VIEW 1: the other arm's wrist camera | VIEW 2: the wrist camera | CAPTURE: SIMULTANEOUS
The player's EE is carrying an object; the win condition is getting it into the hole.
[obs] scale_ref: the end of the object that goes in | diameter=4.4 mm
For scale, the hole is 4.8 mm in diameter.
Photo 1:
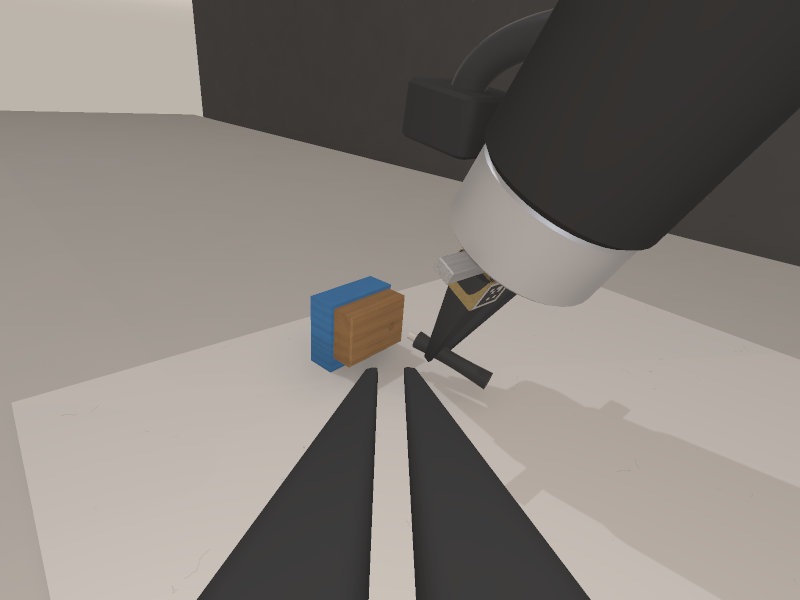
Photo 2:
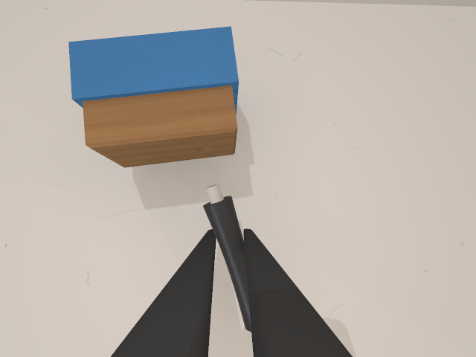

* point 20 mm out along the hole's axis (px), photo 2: (211, 212)
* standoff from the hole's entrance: 12 mm

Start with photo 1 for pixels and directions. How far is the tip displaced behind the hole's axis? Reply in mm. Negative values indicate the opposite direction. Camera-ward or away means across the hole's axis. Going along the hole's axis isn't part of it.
1

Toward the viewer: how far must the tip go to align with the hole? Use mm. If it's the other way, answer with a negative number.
1
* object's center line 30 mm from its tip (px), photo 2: (242, 274)
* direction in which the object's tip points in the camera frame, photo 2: [-0.31, -0.94, -0.11]
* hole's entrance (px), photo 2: (204, 148)

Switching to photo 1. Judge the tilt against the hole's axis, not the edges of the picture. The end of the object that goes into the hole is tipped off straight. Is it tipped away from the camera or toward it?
toward

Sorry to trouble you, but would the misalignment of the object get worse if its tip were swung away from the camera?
No
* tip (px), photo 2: (212, 186)
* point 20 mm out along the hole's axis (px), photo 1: (419, 340)
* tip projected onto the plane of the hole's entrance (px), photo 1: (392, 326)
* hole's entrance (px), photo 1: (391, 326)

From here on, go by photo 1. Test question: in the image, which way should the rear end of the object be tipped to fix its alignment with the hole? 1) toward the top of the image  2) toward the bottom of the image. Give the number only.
1
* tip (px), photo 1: (409, 334)
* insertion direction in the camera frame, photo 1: [-0.76, -0.32, 0.57]
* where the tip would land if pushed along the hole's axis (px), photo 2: (207, 148)
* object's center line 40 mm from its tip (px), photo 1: (475, 373)
